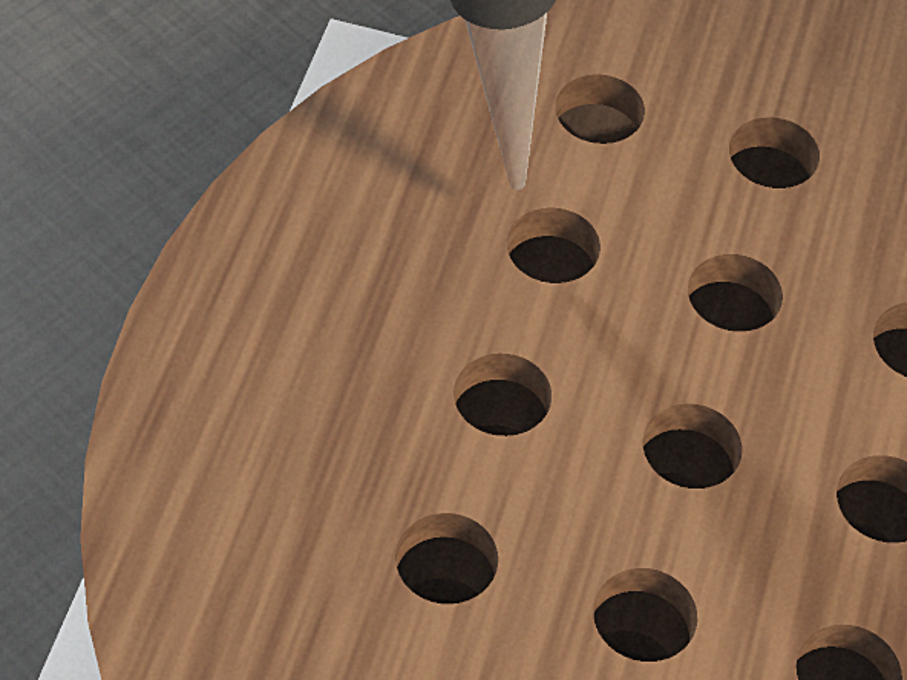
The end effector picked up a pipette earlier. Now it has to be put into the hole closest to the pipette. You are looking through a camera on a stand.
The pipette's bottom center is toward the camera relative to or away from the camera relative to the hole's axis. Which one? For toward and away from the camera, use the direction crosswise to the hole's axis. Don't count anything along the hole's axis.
Away
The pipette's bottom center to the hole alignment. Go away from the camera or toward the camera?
Toward
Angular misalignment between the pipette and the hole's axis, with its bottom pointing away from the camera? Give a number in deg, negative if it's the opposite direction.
-2
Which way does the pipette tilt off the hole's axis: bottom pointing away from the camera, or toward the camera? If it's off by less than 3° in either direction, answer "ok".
ok
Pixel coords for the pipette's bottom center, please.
(517, 183)
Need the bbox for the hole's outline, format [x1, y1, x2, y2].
[507, 207, 600, 283]
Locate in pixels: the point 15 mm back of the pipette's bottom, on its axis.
(510, 86)
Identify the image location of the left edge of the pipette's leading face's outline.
(509, 183)
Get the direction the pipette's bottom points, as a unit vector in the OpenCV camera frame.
[0.10, 0.51, 0.86]
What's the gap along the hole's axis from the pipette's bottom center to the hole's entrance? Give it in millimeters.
8.8 mm
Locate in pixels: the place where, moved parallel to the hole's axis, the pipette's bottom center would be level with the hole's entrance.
(511, 233)
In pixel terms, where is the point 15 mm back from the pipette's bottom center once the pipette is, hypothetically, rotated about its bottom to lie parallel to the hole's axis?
(528, 91)
